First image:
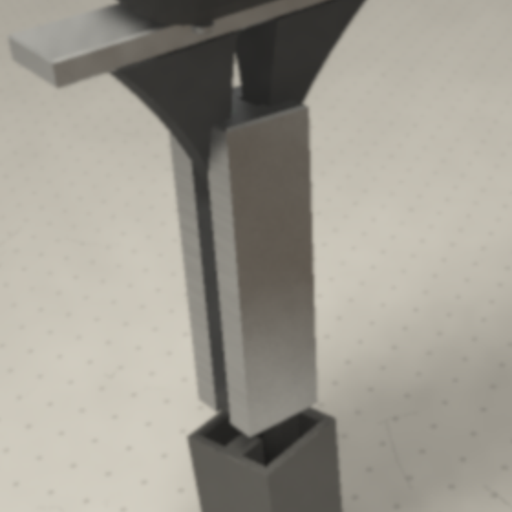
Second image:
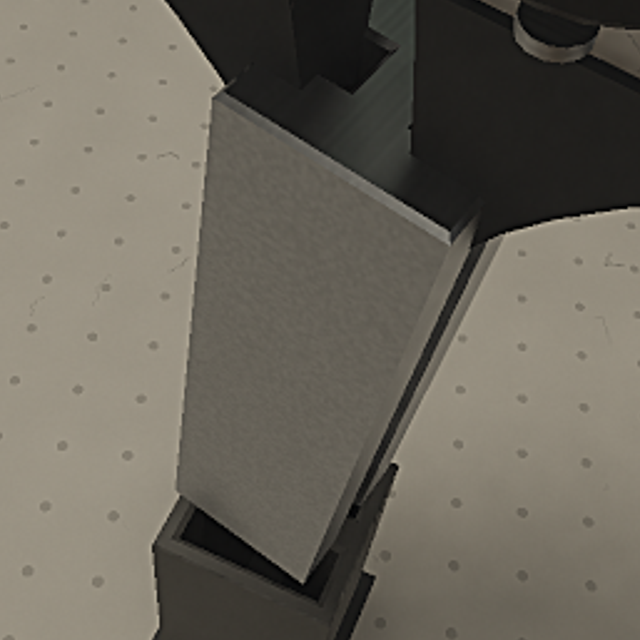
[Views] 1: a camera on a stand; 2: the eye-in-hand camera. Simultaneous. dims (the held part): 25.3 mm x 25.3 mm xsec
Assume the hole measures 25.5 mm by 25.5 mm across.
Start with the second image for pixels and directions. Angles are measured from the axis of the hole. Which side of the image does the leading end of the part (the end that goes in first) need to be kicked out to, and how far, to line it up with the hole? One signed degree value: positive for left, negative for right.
-4°

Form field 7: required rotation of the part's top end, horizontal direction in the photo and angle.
Left, 4°

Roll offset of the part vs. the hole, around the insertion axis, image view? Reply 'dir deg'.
cw 11

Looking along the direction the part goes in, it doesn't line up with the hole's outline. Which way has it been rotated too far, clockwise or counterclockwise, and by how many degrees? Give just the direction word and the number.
clockwise 11

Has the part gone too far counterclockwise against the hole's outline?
No
